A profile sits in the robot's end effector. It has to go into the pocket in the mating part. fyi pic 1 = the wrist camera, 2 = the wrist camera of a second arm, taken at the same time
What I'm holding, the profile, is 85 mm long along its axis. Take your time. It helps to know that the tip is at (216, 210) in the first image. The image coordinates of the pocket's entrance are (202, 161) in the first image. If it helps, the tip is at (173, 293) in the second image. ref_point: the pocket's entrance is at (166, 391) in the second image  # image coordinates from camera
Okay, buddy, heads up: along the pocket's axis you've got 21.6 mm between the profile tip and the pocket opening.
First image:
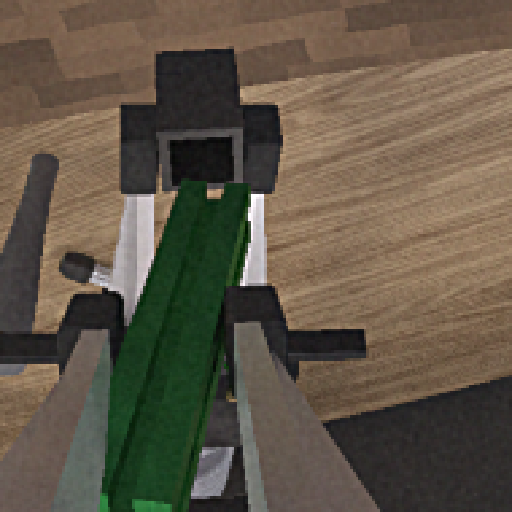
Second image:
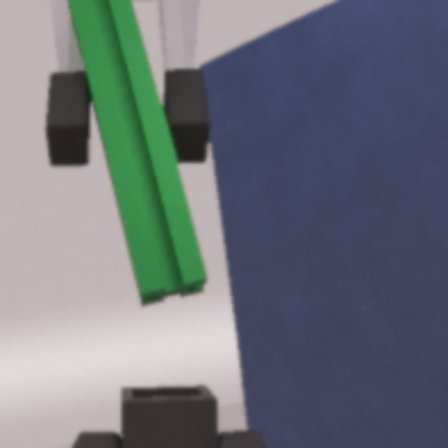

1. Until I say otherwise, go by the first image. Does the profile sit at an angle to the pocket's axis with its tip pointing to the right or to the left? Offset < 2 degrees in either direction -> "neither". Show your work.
Tip at (216, 210)
50 mm back along its center line: (171, 367)
If it were straight, that would be at (230, 408)
The difference has a component of 55.7 px to the left
At about 5.52 px/mm, that's 55.7 / 5.52 = 10.1 mm
Its back end leans asin(10.1 / 50) = 12° that way, so its tip points to the right
Answer: Right

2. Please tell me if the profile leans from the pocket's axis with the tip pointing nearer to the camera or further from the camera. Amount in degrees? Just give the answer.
Further, 14 degrees

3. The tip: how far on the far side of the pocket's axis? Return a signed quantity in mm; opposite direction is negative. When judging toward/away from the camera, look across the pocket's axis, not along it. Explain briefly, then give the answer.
The first image: tip at (216, 210), pocket at (202, 161)
The second image: tip at (173, 293), pocket at (166, 391)
Let g be the gap along the axis, d the offset away from the first image's camera, and s the offset to the right in the first image
s ≈ 2.5 mm
In the first image it looks 10.9 mm out along the axis: 0.7 g + 0.71 d - 0.01 s = 10.9
In the second image it looks 22.3 mm out along the axis: 0.99 g - 0.14 d + 0.01 s = 22.3
Solving: g = 21.7 mm, d = -6.0 mm
Answer: -6.0
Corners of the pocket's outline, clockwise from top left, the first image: (168, 140), (233, 136), (234, 182), (172, 185)
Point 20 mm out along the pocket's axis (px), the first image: (206, 223)
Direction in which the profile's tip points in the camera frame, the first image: [0.21, -0.56, 0.80]
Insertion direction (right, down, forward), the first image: [-0.02, -0.74, 0.67]
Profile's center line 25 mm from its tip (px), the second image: (147, 192)
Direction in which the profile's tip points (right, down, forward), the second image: [0.24, 0.97, -0.10]
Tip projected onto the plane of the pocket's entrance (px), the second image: (175, 387)
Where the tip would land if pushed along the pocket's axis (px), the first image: (211, 143)
